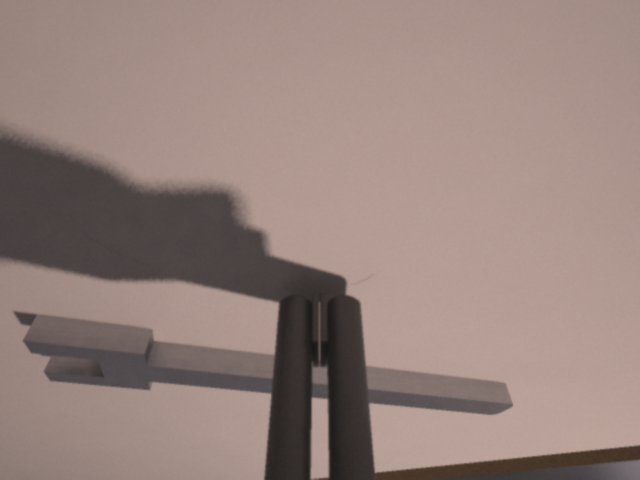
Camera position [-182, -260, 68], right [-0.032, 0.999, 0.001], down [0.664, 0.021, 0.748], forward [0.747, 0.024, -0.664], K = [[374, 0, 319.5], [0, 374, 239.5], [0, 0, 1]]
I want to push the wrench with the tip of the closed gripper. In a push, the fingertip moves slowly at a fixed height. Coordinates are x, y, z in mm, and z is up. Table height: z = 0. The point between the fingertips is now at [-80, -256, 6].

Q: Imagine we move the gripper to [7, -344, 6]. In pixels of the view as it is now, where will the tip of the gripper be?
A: [133, 399]

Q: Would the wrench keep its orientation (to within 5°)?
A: No.
